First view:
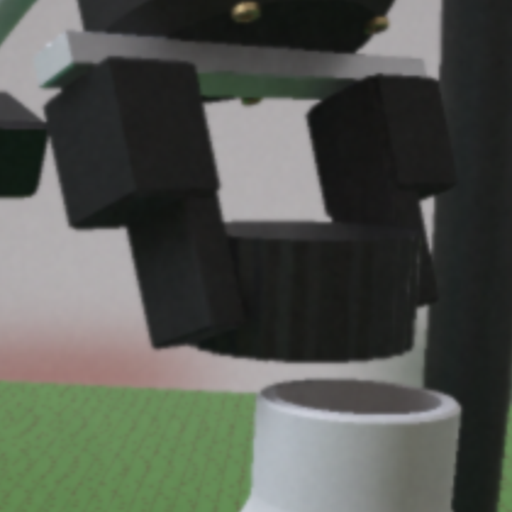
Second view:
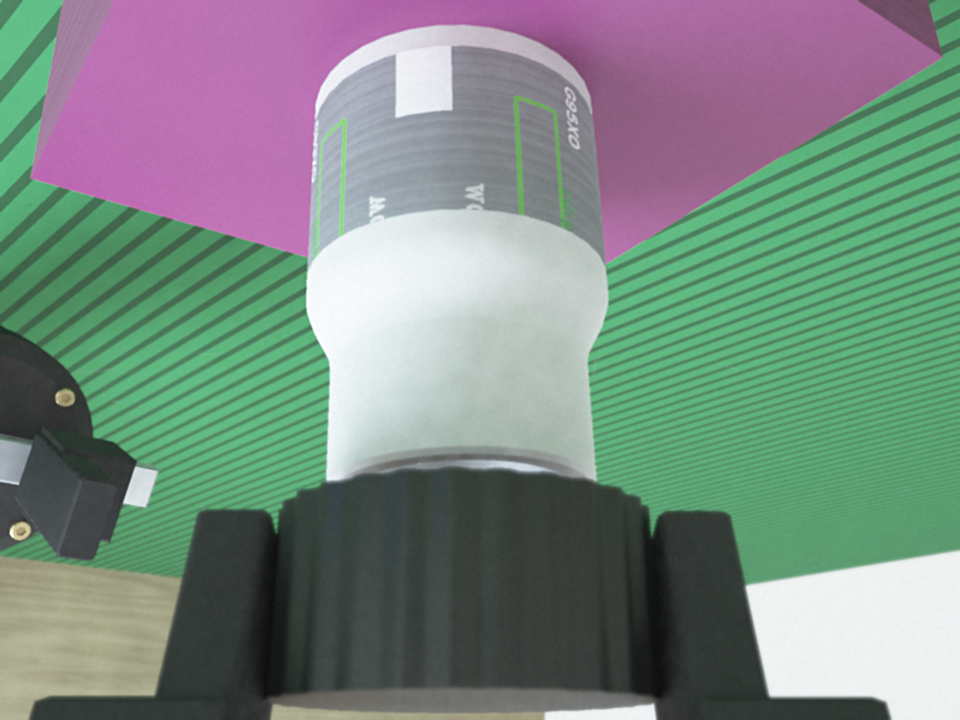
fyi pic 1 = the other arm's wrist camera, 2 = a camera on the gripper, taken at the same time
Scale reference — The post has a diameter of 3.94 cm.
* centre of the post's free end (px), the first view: x=358, y=397
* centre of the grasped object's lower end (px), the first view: x=298, y=341
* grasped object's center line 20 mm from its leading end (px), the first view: x=302, y=239
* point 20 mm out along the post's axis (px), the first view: x=365, y=292
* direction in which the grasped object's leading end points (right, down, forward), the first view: [-0.02, 0.94, 0.33]
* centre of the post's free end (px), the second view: x=462, y=492
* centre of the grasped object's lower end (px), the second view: x=465, y=519
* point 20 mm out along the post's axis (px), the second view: x=464, y=633
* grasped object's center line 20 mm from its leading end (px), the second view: x=463, y=685
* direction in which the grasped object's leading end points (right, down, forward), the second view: [0.00, -0.92, 0.39]
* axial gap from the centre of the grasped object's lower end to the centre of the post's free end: 8 mm
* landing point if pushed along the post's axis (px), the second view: x=463, y=456
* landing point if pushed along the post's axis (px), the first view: x=295, y=382
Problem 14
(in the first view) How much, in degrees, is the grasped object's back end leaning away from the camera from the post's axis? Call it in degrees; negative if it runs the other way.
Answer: -1
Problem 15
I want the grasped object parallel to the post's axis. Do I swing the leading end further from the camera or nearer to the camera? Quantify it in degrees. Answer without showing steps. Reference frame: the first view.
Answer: nearer, 1°
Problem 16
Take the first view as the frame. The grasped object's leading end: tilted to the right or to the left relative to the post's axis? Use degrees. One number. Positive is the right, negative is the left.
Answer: 1
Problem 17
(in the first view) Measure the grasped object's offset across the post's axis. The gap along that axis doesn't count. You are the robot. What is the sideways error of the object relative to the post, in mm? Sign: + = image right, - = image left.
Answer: -12 mm
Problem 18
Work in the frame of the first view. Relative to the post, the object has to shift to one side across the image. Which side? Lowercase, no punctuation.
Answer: right
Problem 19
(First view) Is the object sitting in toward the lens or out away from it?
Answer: out
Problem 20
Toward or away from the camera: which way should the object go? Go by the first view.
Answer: Toward the camera
